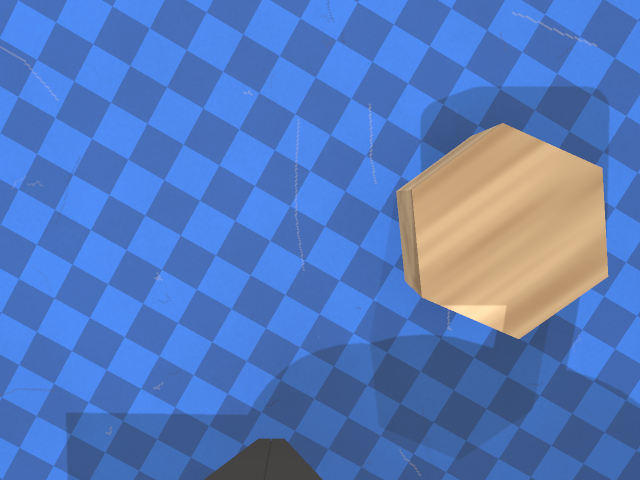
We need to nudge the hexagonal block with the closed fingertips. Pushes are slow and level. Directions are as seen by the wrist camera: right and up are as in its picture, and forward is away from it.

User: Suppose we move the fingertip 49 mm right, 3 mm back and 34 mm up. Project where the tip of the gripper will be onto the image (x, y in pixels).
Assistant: (493, 305)

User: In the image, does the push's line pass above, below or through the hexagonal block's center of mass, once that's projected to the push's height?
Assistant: Below it

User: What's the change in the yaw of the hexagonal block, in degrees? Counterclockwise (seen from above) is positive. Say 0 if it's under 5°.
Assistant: 19

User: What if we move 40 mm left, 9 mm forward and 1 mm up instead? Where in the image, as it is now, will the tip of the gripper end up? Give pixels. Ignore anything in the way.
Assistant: (115, 427)

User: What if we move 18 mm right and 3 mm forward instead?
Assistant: (352, 444)
